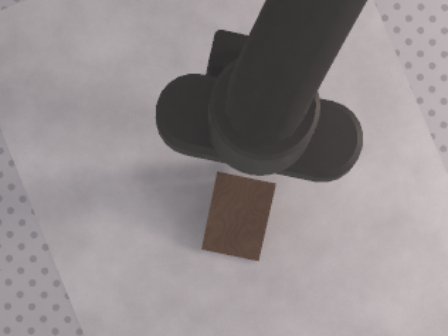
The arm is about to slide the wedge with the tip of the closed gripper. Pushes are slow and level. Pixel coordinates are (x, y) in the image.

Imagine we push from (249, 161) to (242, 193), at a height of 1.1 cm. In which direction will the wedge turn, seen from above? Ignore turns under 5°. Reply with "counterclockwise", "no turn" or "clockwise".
no turn
